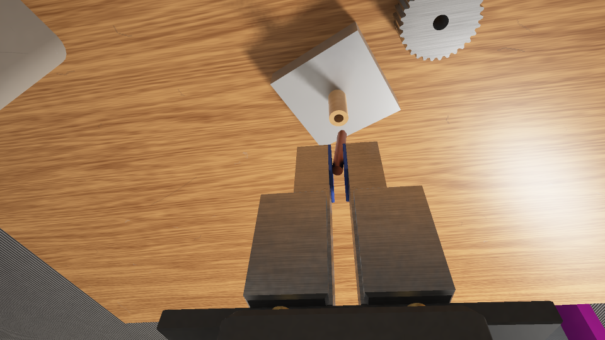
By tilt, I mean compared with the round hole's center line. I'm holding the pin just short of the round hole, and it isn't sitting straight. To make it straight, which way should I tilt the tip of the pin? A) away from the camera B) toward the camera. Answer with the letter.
B
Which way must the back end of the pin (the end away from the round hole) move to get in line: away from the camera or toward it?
Away from the camera
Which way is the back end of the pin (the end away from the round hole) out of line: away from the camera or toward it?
Toward it
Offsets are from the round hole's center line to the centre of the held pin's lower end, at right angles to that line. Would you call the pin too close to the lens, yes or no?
No
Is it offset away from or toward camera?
Away
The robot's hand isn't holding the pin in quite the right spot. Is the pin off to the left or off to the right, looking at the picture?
It's off to the right.
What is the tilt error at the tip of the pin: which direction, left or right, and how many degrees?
Right, 6°
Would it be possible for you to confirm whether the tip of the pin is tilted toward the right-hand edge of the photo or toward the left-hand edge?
It is tilted toward the right-hand edge.
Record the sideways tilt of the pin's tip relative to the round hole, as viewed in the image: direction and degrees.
Right, 6°
